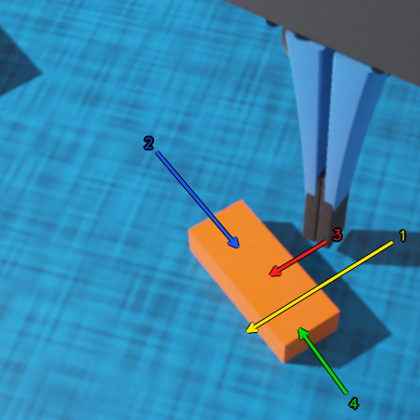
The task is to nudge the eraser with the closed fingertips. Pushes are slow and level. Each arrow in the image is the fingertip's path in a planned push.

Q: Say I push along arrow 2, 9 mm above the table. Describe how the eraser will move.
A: It slides along with almost no turn.
